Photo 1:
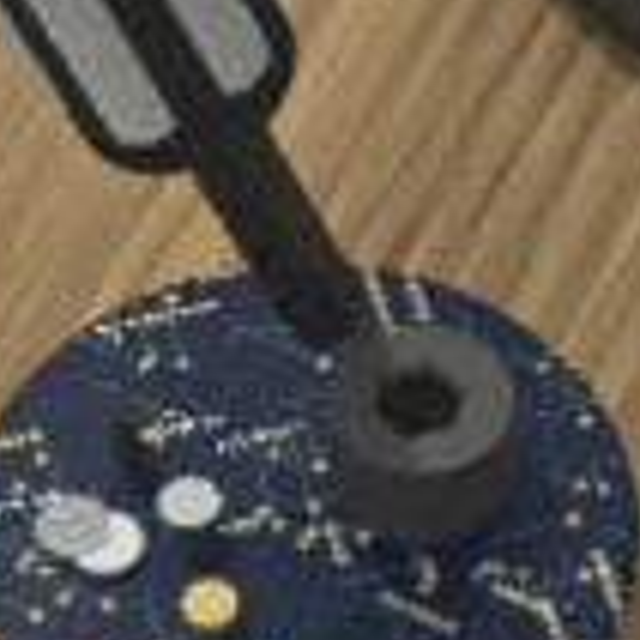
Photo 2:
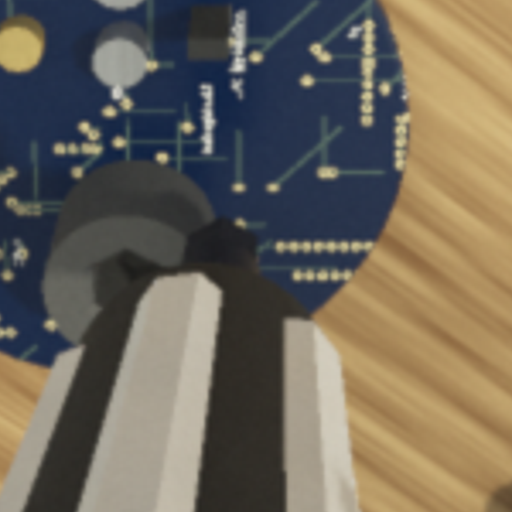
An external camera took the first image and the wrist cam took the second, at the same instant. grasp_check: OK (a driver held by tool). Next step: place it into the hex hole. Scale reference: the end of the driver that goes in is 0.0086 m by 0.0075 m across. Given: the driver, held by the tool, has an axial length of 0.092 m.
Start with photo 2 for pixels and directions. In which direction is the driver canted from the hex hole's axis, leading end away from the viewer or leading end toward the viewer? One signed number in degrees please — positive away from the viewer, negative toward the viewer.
18

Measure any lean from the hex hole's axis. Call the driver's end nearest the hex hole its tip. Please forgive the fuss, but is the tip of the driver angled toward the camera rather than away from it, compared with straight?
No

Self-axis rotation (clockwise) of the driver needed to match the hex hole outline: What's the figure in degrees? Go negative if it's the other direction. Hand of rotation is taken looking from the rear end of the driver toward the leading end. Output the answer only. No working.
0

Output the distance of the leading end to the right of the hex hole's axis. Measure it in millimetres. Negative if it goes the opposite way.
9.8

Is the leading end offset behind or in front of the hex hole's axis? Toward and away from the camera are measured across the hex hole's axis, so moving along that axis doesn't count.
In front

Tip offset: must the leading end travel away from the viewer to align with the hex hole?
Yes

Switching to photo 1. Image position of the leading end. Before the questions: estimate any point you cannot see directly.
[329, 315]

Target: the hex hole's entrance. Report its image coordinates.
[419, 398]

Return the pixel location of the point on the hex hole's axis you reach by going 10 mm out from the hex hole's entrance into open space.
[419, 333]

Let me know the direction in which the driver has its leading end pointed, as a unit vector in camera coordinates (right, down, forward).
[0.27, 0.53, 0.80]

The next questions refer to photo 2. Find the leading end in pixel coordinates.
[222, 254]

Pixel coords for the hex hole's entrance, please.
[127, 290]

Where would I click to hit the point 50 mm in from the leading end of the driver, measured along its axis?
[196, 450]

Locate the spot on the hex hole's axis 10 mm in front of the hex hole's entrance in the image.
[118, 350]

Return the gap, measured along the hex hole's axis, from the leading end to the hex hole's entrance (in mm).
2.6 mm

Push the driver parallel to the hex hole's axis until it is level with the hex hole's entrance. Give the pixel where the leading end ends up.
[223, 240]

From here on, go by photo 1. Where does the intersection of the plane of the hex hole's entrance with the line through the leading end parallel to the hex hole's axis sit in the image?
[329, 332]

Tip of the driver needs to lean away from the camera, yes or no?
No

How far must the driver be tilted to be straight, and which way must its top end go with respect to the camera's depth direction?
5 degrees, top end away from the camera
